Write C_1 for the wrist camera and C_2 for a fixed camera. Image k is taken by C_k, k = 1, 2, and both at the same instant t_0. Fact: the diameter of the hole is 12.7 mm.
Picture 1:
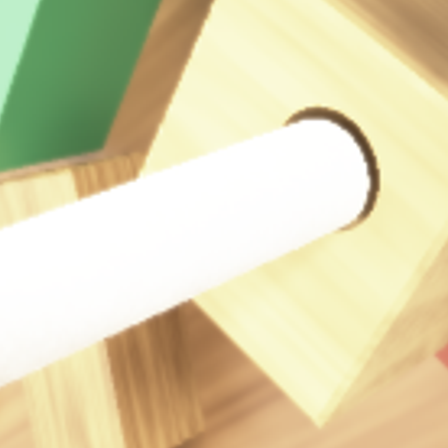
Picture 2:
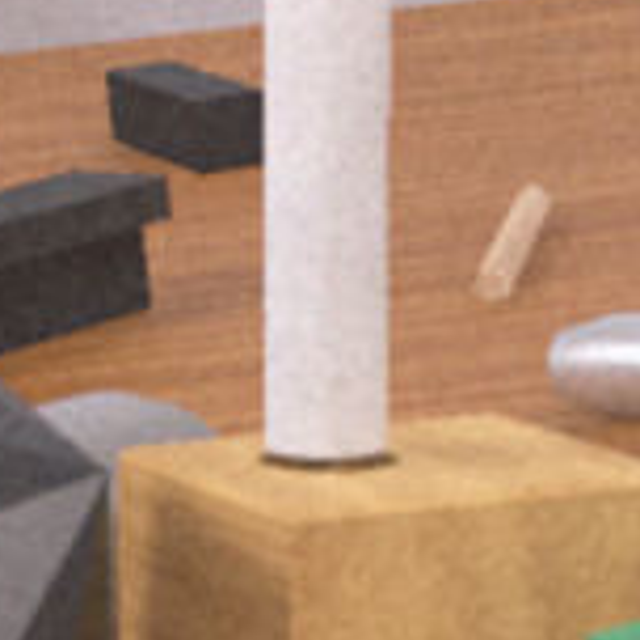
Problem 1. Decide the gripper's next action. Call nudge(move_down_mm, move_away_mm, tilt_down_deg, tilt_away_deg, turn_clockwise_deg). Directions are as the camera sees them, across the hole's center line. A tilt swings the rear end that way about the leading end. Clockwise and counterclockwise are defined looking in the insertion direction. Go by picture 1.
nudge(-0.2, 0.2, 0, 0, 0)

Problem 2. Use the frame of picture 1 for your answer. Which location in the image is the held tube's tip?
(321, 174)

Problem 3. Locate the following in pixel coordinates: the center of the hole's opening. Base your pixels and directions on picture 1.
(325, 169)

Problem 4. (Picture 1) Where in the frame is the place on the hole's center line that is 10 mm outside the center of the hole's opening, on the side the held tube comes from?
(264, 194)

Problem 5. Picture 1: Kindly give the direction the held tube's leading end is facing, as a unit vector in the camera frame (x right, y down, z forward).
[0.77, -0.33, 0.54]

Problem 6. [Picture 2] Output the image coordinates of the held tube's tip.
(325, 445)

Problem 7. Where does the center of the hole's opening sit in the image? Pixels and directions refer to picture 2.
(328, 459)

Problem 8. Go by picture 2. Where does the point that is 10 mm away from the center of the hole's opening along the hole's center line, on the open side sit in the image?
(328, 347)

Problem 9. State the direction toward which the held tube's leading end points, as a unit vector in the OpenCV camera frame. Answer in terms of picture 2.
[0.00, 0.98, 0.17]

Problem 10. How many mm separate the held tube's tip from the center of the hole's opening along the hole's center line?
1 mm

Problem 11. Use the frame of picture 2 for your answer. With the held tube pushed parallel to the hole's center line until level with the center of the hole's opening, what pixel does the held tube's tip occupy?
(325, 458)

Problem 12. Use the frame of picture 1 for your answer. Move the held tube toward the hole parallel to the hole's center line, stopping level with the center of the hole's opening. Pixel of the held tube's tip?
(328, 171)
